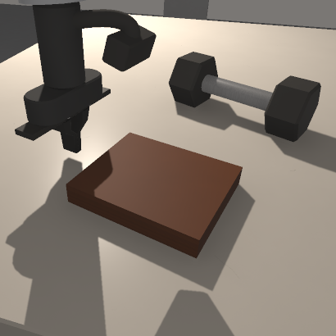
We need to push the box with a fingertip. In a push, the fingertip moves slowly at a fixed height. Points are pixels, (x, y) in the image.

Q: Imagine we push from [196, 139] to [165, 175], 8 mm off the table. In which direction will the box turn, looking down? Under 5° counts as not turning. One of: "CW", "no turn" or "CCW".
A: no turn
